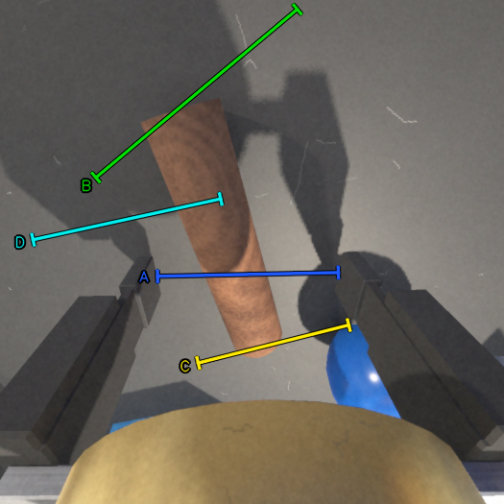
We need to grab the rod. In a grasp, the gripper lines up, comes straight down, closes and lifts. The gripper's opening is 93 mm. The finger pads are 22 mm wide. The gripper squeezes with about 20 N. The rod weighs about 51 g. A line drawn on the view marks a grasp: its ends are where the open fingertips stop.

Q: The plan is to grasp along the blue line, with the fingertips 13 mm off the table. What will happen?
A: It's held firmly, and lifts cleanly.
